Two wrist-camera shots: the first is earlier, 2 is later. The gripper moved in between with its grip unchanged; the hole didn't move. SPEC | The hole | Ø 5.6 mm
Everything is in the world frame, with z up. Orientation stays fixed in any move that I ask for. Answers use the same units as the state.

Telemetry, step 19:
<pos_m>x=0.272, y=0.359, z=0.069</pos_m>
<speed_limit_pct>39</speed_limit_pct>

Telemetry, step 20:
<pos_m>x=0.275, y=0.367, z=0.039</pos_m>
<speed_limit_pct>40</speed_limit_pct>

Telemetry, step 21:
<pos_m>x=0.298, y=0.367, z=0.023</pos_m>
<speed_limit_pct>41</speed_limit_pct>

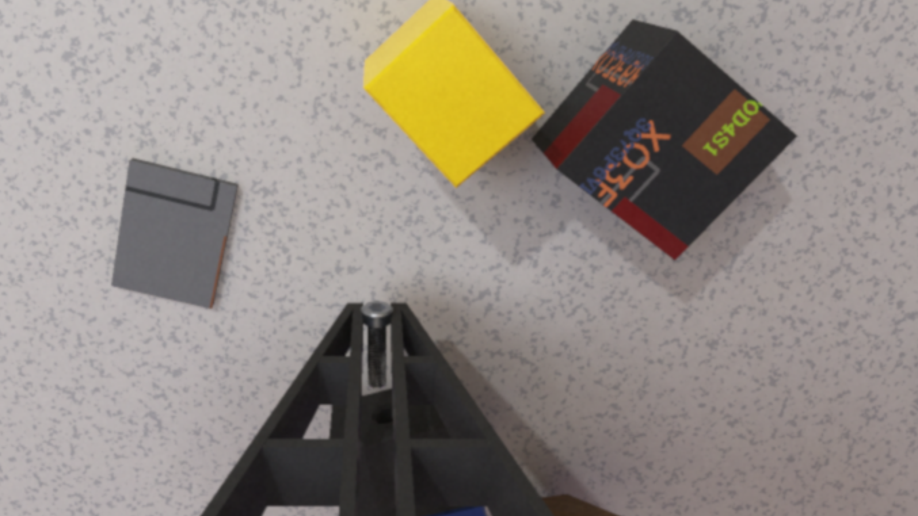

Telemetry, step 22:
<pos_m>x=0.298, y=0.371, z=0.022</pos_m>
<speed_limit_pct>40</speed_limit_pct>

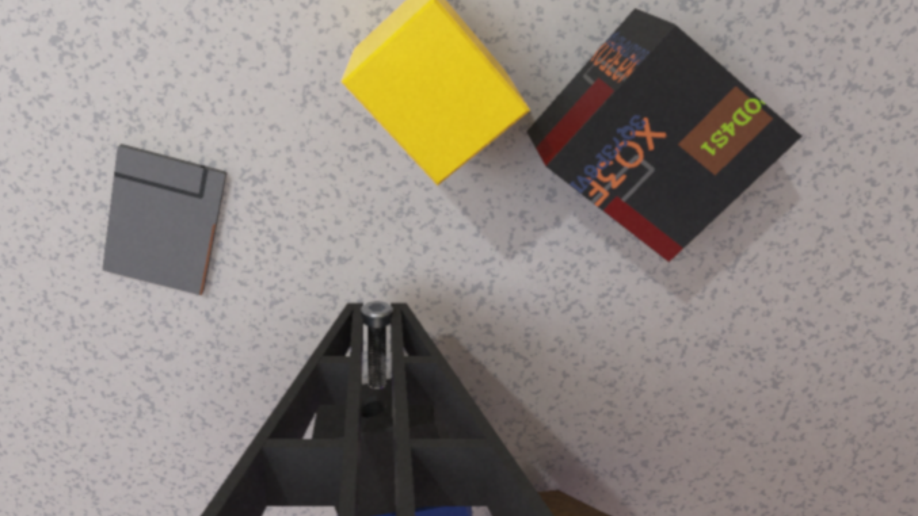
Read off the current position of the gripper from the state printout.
x=0.298, y=0.371, z=0.022
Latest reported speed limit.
40%
